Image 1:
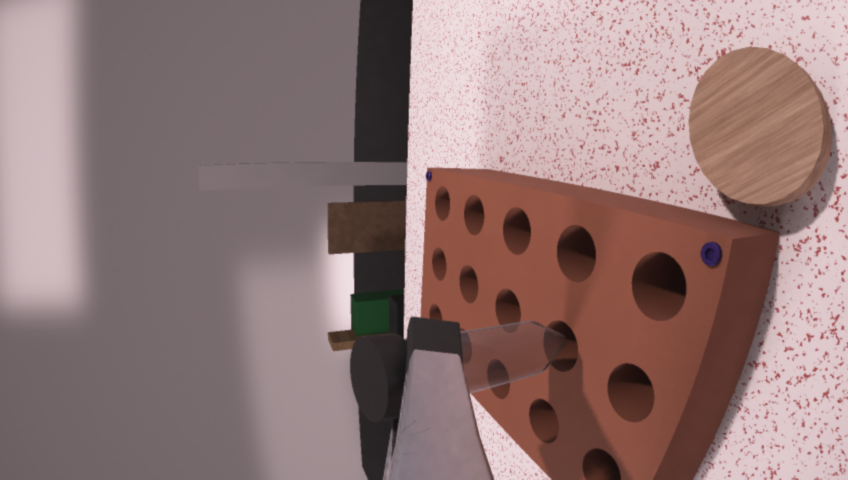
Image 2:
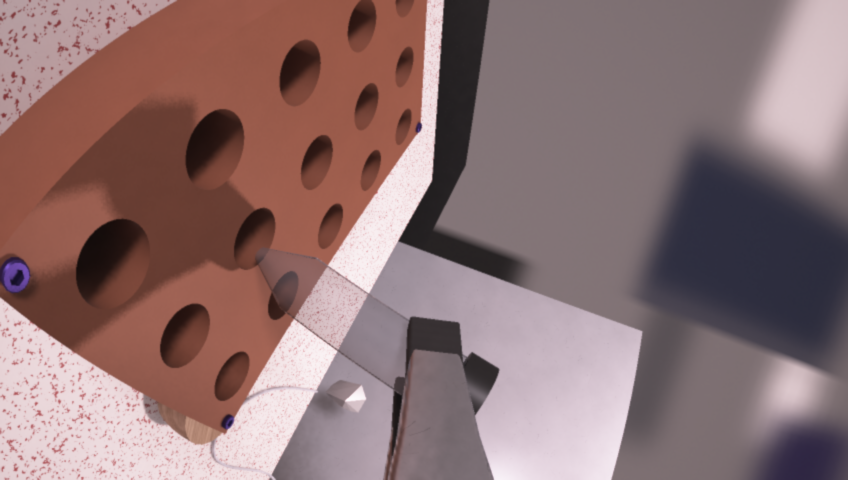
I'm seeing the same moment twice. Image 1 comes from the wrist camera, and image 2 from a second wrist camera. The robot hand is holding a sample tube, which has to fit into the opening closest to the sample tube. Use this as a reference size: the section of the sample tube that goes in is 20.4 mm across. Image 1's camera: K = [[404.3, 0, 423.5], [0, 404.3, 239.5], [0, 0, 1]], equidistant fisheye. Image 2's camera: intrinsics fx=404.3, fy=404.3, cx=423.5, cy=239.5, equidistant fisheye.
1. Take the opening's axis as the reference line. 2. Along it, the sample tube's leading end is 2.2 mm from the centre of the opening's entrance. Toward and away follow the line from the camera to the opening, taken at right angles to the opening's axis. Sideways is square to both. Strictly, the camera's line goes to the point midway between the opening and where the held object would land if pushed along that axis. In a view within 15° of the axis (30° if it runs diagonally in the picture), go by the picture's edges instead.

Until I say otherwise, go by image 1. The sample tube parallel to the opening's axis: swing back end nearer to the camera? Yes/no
no
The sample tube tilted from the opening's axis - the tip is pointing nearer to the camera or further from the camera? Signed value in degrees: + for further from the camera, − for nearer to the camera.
11
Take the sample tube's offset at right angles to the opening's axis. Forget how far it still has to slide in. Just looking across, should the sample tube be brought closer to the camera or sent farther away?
farther away
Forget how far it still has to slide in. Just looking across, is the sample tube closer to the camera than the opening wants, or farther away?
closer
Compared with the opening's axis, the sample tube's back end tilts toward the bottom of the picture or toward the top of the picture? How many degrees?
0 degrees
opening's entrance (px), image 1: x=559, y=346
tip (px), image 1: x=561, y=340
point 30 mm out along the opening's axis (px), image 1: x=500, y=361
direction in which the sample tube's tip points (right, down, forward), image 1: [0.84, 0.02, 0.55]
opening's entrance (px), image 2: x=255, y=239
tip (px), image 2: x=260, y=254
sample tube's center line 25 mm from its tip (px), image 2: x=315, y=295
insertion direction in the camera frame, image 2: [-0.92, -0.34, 0.19]
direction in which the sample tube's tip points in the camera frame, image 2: [-0.84, -0.51, 0.19]
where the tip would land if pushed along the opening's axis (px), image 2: x=255, y=251
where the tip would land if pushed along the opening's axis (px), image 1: x=565, y=339
